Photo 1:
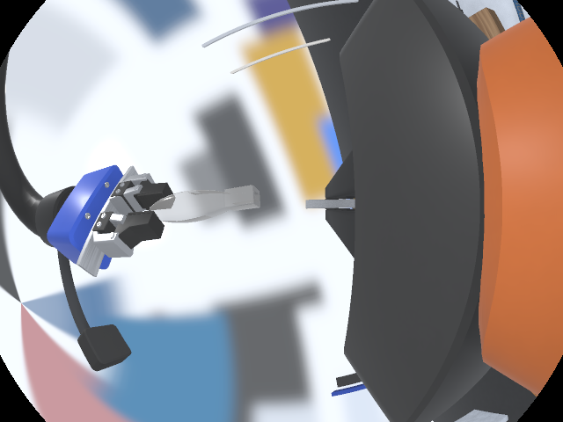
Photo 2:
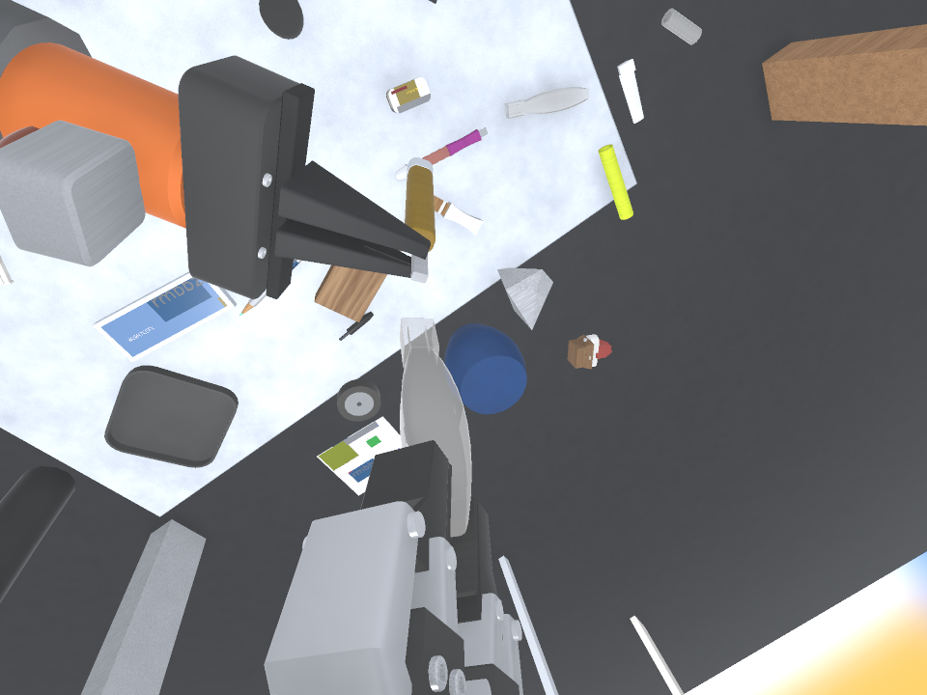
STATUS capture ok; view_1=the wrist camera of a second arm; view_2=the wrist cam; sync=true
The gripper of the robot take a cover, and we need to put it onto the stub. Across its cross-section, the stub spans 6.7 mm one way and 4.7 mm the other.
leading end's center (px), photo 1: (256, 196)
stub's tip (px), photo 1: (305, 204)
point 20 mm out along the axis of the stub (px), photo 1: (269, 204)
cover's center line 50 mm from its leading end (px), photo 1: (186, 207)
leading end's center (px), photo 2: (416, 328)
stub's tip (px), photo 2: (419, 277)
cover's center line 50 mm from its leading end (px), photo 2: (432, 427)
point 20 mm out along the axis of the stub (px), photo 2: (419, 307)
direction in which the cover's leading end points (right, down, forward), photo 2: [-0.18, -0.64, 0.75]
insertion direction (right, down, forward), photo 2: [-0.07, -0.70, 0.71]
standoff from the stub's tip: 27 mm
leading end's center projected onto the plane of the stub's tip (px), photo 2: (416, 286)
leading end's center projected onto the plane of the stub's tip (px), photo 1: (305, 195)
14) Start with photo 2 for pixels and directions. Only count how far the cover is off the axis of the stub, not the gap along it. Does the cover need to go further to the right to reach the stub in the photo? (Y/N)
Y
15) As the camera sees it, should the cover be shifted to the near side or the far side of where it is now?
the near side
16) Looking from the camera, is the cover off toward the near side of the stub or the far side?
Far side
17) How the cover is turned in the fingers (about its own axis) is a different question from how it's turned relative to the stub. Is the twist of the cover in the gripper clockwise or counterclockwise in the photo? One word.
clockwise
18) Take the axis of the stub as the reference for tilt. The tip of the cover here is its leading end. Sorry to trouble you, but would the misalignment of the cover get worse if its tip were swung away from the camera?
Yes
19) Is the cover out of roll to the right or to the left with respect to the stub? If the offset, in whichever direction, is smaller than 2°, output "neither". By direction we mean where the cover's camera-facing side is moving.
left
